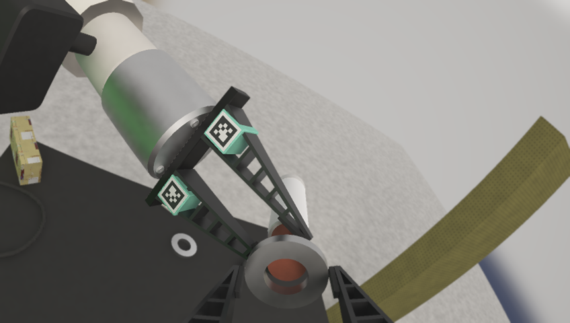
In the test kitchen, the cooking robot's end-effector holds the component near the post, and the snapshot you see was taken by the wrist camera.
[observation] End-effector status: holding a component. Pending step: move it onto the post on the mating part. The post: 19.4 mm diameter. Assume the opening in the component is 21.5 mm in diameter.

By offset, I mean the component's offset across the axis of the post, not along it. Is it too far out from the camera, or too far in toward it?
Too far out from the camera, 2 mm.
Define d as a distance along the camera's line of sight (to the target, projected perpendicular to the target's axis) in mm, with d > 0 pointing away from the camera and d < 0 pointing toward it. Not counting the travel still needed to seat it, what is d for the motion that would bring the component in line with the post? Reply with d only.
-2
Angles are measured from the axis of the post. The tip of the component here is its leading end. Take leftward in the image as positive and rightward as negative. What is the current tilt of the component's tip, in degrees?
-3°
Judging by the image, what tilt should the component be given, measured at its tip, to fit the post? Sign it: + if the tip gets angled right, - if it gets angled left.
-3°
